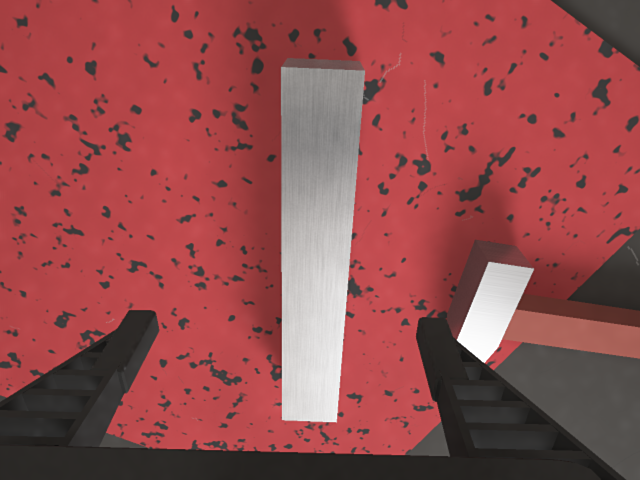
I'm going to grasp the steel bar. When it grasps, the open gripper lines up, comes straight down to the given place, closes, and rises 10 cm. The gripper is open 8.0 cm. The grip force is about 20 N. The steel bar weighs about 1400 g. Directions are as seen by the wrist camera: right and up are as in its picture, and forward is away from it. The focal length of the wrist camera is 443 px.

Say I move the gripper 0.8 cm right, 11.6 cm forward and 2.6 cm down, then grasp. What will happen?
It swings in the fingers, since they grip too far from its center of mass.
